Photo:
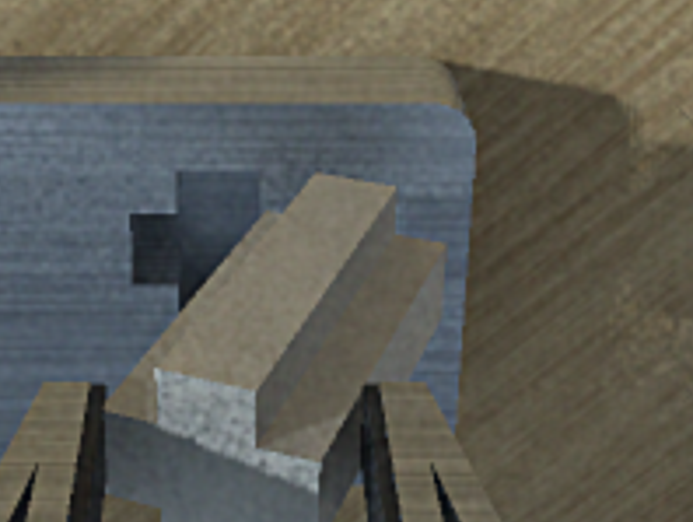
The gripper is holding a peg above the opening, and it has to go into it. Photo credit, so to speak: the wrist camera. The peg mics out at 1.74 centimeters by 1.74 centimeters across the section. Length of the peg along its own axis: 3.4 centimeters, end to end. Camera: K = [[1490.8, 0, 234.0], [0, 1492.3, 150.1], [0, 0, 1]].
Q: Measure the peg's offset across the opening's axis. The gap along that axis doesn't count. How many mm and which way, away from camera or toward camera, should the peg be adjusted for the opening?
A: 4.5 mm away from the camera.

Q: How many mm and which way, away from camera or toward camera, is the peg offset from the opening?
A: 4.5 mm toward the camera.

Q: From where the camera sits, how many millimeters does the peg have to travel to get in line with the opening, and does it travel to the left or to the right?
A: 13.0 mm, to the left

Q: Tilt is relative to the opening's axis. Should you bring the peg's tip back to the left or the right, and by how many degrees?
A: The left, 22°
